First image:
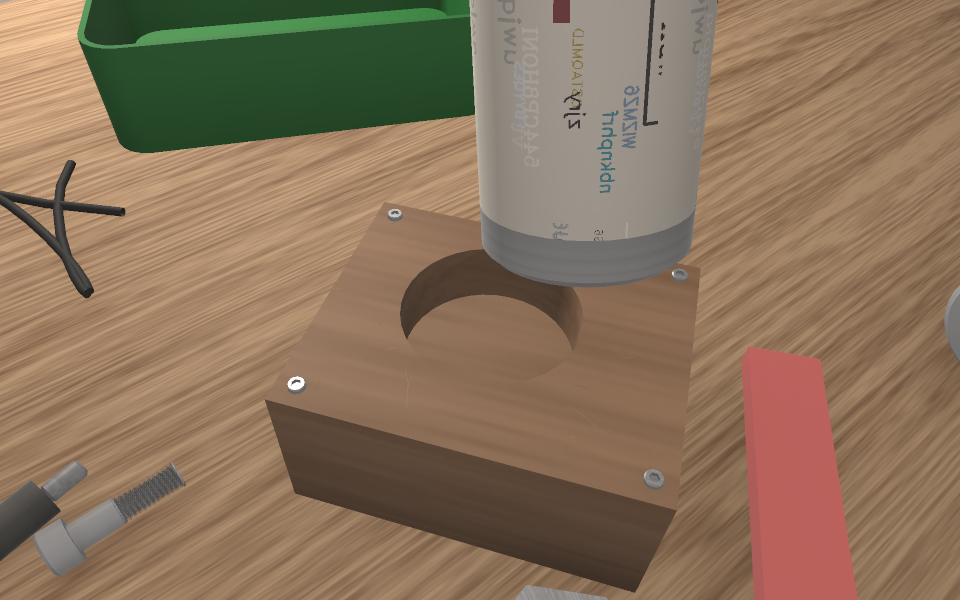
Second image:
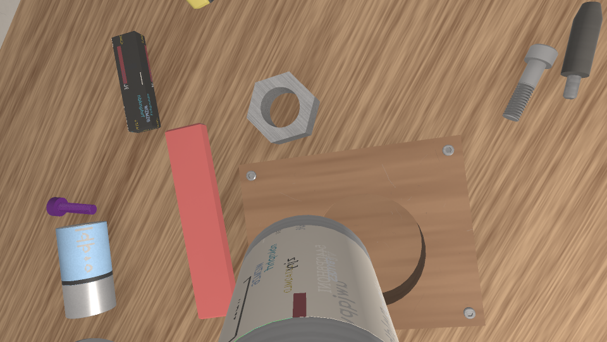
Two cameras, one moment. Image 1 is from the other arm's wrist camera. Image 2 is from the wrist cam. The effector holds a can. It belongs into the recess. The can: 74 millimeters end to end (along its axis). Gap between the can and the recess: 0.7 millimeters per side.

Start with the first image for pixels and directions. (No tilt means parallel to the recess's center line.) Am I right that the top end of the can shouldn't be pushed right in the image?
No
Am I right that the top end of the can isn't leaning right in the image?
Yes
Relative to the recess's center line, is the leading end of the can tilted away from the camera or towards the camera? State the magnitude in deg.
17° towards
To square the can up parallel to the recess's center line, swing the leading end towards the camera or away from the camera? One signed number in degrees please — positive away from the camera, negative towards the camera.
17
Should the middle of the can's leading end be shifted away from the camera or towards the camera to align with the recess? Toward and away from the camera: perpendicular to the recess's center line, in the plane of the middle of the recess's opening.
away
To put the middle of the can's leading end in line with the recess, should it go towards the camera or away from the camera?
away
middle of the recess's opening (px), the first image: [491, 310]
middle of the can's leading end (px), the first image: [584, 243]
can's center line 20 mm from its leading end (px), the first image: [586, 157]
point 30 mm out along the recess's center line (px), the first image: [497, 222]
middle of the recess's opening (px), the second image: [366, 250]
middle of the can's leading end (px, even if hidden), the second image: [306, 273]
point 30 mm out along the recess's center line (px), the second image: [362, 268]
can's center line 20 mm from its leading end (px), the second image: [307, 305]
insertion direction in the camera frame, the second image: [0.20, -0.01, 0.98]
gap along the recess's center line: 28.5 mm
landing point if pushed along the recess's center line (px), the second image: [319, 256]
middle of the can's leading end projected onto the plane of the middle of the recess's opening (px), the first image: [568, 326]
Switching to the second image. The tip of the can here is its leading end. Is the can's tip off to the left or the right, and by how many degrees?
The left, 11°
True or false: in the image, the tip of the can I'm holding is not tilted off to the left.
False
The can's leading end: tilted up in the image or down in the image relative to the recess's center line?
up
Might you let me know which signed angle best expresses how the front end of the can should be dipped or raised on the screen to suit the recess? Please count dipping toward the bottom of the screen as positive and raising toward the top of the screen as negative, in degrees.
+14°
